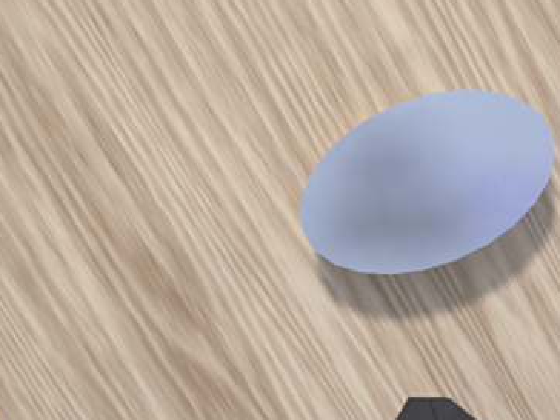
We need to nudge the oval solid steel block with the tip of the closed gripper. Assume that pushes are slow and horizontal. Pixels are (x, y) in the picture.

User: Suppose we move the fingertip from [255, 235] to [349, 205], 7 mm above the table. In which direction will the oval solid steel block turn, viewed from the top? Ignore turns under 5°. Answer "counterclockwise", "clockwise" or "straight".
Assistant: straight
